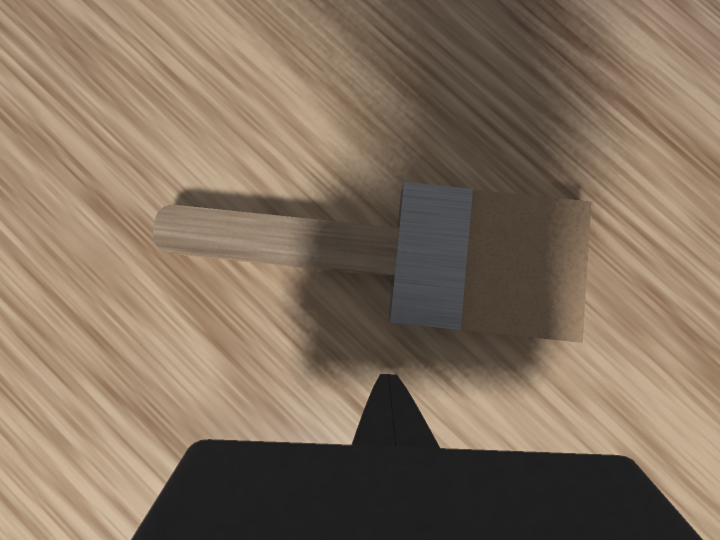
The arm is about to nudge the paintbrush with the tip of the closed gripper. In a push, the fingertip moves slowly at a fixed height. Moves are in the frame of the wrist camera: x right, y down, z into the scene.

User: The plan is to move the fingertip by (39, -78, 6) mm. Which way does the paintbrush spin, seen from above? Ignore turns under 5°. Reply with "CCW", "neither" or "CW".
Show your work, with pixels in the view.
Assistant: The push goes from (388, 378) to (484, 176).
In the view, it goes mostly up.
The center of mass is at (412, 255).
The push's line passes right of the center of mass.
Pushing up, right of the center of mass, turns it counterclockwise.
Answer: CCW
